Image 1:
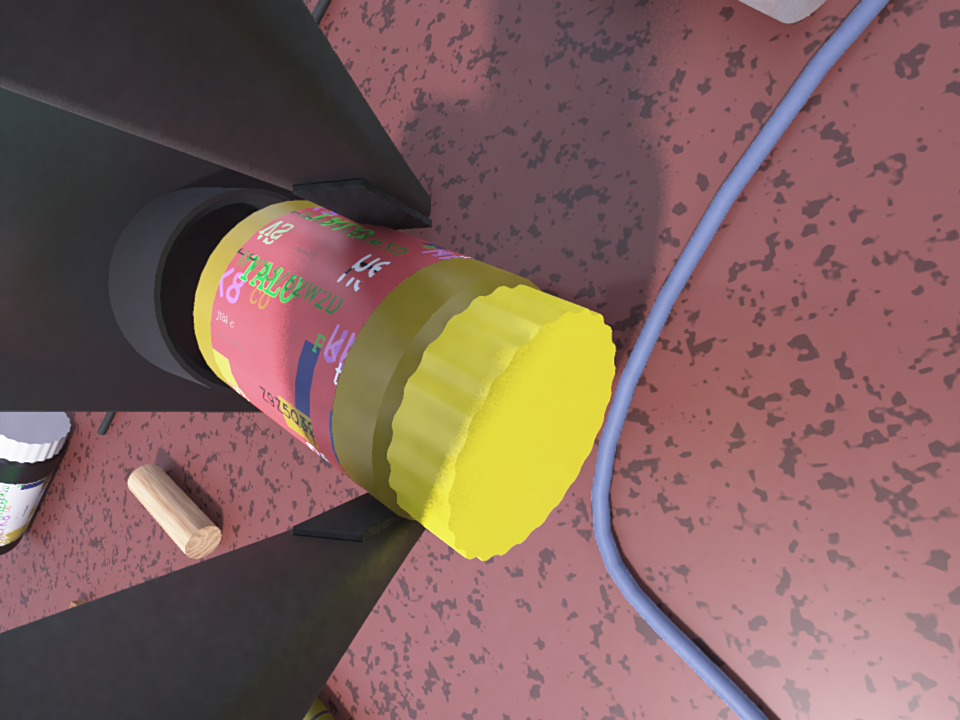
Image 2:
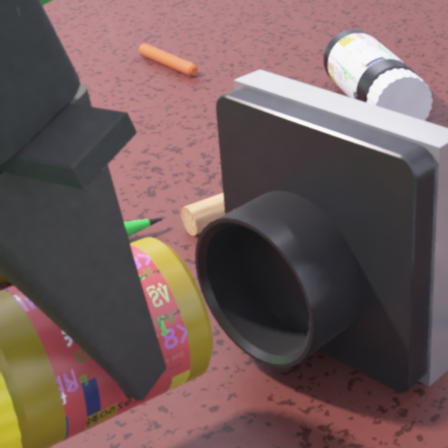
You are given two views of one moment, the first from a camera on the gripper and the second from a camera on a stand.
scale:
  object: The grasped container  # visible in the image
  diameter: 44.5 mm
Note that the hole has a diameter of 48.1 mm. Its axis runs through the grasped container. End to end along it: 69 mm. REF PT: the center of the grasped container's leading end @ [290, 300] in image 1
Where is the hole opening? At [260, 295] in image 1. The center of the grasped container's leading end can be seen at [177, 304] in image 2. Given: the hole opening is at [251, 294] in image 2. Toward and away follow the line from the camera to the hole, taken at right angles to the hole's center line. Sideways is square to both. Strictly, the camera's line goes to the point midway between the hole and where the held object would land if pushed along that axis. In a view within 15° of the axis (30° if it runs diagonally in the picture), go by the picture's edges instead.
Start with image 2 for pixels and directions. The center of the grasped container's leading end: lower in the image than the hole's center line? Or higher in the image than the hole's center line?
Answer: higher

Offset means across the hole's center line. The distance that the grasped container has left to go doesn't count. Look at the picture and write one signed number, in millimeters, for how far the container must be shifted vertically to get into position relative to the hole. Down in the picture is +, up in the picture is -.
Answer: +9.3 mm

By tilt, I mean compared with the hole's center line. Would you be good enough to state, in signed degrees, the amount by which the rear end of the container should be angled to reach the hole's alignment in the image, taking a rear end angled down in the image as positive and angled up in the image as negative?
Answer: +7.6°

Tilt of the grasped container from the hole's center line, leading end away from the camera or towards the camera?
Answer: towards

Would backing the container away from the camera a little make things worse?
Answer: No

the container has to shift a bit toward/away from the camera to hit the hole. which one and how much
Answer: away, 8.6 mm
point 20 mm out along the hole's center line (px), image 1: [307, 304]
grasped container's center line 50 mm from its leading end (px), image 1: [454, 390]
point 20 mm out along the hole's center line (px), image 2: [206, 322]
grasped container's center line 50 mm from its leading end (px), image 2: [14, 372]
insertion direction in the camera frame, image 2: [0.63, -0.37, 0.68]
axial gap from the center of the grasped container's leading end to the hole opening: 30.4 mm
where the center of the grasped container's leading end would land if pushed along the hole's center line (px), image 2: [249, 262]
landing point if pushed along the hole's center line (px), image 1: [216, 285]

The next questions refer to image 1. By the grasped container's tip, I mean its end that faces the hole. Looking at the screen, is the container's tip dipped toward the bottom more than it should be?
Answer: No

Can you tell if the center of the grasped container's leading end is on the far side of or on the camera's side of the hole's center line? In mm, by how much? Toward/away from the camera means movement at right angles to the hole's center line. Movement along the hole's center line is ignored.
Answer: camera's side, 12.6 mm
